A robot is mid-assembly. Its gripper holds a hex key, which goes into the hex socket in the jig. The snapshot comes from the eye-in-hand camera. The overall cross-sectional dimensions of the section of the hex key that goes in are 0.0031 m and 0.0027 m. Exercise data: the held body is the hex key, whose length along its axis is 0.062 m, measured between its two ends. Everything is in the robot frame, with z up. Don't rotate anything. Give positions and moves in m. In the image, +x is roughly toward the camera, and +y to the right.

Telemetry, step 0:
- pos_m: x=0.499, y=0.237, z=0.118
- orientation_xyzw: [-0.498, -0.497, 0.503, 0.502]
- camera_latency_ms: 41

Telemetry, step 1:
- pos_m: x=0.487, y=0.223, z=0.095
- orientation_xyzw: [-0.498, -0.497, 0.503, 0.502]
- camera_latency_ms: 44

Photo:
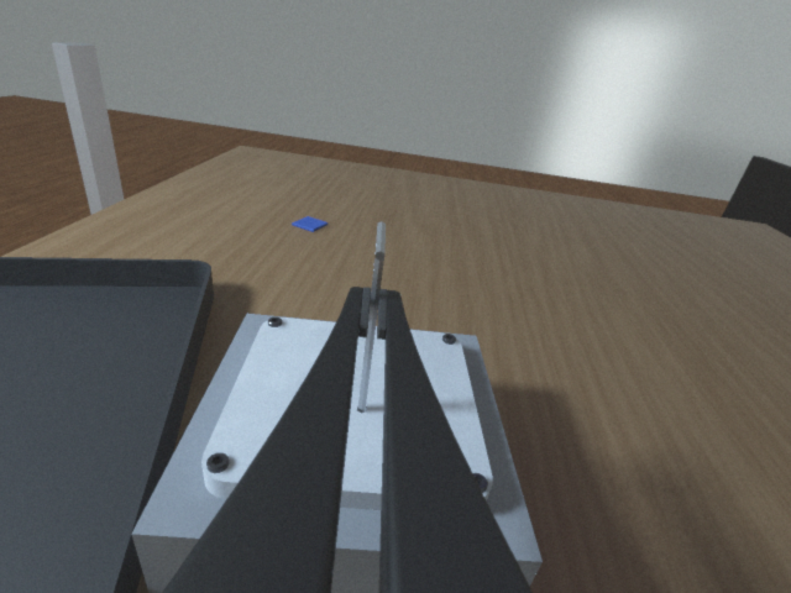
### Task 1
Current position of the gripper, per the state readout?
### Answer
x=0.487, y=0.223, z=0.095
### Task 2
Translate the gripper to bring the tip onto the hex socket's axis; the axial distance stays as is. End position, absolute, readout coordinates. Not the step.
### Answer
x=0.487, y=0.223, z=0.095
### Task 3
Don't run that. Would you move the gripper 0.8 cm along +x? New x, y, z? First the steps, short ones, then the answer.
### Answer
Now at x=0.487, y=0.223, z=0.095
Move by x=0.008, y=0.000, z=0.000
x: 0.487 + 0.008 = 0.495
y: 0.223 + 0.000 = 0.223
z: 0.095 + 0.000 = 0.095
So: x=0.495, y=0.223, z=0.095
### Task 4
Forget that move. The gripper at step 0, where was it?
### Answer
x=0.499, y=0.237, z=0.118
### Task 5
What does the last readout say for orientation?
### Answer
[-0.498, -0.497, 0.503, 0.502]
